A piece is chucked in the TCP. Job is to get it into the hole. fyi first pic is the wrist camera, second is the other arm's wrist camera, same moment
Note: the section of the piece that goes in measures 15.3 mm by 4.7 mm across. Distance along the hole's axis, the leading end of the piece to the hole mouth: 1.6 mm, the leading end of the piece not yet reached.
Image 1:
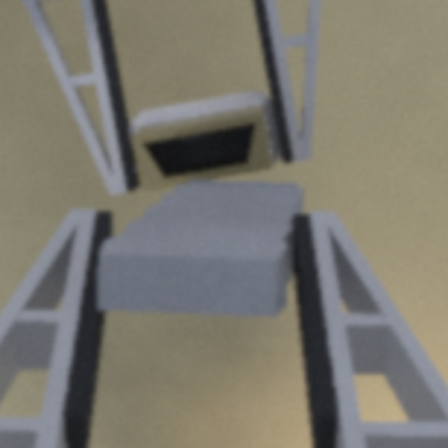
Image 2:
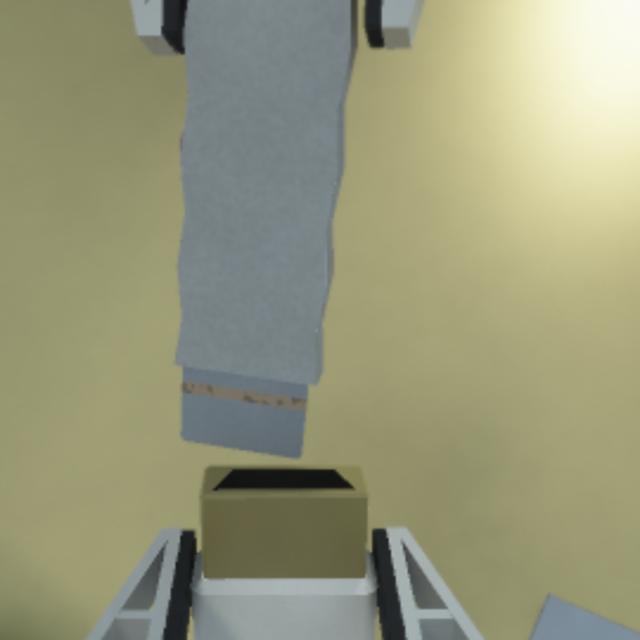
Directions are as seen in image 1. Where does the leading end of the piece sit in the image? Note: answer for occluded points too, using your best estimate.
[245, 197]

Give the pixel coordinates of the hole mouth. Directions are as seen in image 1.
[202, 152]

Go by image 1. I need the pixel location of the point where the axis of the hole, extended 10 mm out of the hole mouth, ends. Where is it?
[200, 161]

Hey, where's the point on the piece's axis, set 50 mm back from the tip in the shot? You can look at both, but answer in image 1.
[205, 257]

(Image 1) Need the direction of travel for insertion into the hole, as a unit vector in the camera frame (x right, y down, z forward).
[0.03, -0.08, 1.00]

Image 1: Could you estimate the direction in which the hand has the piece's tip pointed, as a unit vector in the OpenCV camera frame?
[0.12, -0.03, 0.99]

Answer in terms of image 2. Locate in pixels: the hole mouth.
[283, 479]

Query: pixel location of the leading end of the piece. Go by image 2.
[244, 442]

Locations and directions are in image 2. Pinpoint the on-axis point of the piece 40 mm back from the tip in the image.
[266, 106]

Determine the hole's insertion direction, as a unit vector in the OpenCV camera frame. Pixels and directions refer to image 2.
[0.01, 0.92, 0.40]

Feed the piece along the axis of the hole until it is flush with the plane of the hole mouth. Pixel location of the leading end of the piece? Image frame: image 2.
[244, 454]

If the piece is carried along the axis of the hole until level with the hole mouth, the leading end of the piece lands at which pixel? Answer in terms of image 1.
[245, 195]

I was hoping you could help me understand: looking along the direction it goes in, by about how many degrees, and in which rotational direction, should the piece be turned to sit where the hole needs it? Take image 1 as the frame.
11.1° counterclockwise

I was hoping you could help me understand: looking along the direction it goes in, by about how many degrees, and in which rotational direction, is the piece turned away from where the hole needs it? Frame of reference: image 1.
11.1° clockwise

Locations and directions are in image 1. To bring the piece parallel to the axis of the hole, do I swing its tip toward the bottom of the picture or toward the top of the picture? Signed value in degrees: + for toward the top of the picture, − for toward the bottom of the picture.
+2.4

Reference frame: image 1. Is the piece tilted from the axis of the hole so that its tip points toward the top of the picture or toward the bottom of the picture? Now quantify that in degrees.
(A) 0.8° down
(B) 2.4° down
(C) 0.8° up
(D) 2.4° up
B

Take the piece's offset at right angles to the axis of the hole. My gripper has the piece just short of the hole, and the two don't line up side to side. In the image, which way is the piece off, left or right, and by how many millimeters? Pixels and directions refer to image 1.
Right, 6.1 mm

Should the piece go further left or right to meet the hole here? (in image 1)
left

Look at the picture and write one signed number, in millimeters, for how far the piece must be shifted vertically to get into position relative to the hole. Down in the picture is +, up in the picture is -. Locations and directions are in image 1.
-6.3 mm

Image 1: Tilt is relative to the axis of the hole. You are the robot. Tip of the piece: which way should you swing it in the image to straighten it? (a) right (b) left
b

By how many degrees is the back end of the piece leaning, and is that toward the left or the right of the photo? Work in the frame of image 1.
5.2°, toward the left.

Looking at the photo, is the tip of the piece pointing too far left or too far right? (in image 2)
It's pointing too far left.

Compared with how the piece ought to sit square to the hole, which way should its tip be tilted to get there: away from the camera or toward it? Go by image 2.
Toward it

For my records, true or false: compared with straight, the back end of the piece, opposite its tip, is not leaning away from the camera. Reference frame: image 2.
True
